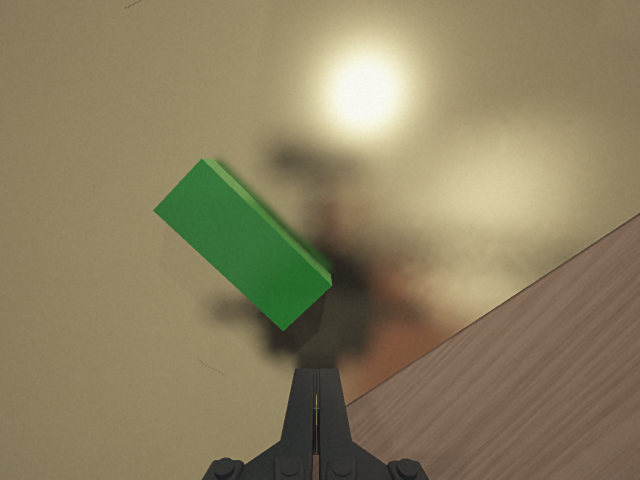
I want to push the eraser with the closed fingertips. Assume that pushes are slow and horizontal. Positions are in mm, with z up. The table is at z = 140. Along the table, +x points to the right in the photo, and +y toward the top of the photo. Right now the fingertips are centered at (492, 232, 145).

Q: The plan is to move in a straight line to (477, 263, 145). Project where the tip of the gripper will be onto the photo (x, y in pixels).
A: (270, 301)

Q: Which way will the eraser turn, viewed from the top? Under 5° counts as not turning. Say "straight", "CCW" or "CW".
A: straight

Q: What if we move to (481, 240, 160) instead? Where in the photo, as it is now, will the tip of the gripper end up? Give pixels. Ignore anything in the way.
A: (280, 394)

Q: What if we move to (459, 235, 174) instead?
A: (188, 445)

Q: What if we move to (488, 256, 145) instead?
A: (302, 322)
